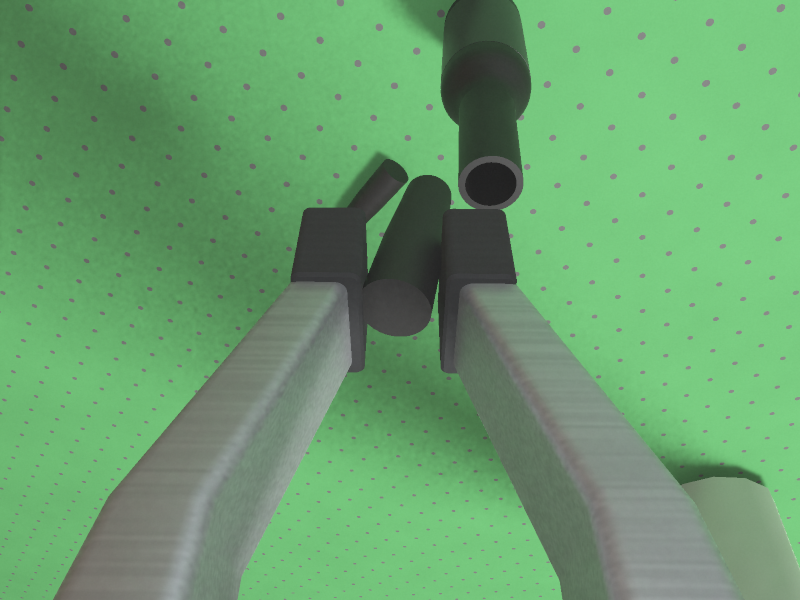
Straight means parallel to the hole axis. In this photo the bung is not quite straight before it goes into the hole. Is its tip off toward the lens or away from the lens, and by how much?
Away from the lens, 3°

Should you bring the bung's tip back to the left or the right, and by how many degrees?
The left, 7°

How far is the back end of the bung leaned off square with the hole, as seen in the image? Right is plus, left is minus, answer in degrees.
-7°

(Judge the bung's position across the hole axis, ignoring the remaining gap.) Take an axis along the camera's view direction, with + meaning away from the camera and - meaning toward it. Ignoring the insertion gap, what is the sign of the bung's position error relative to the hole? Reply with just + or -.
-

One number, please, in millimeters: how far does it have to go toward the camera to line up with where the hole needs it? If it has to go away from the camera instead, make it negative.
-10.8 mm

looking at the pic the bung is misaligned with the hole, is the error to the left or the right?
to the left

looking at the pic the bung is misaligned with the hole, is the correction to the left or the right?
to the right

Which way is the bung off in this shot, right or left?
It's off to the left.
